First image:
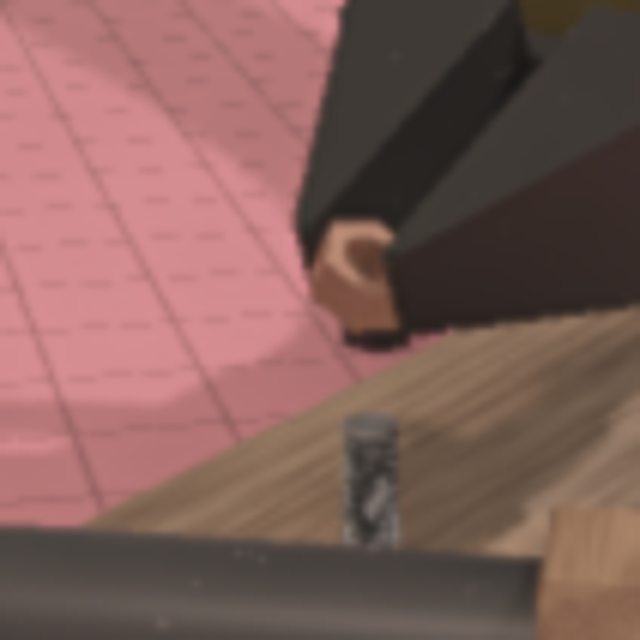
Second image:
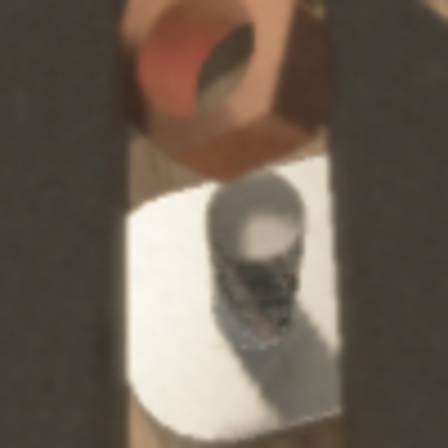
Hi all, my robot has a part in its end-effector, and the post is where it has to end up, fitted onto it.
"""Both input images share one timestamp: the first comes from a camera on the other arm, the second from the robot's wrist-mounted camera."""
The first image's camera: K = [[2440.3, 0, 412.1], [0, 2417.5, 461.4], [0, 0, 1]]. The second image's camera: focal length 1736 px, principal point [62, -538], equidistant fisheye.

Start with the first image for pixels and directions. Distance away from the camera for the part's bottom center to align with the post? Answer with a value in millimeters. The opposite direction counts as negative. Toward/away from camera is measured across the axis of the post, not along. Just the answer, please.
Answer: 2.6
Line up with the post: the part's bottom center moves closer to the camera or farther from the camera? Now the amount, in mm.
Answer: Farther, 2.6 mm
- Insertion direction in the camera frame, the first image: [-0.01, 0.92, 0.39]
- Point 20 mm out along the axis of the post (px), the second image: [255, 123]
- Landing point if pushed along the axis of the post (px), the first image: [354, 429]
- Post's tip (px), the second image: [255, 213]
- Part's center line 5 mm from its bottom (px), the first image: [369, 269]
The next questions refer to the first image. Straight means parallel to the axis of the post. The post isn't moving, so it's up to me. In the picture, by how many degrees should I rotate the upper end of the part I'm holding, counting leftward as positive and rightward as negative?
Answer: 21.6°
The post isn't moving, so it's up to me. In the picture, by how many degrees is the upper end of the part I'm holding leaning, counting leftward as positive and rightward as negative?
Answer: -21.6°
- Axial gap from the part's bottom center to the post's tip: 19.0 mm
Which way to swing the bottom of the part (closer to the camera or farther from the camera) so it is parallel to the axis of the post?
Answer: Closer
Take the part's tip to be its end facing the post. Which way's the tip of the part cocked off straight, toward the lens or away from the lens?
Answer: Away
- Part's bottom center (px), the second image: [251, 82]
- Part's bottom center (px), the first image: [355, 296]
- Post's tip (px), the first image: [371, 422]
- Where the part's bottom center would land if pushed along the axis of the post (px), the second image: [251, 173]
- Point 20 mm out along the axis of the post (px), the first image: [372, 282]
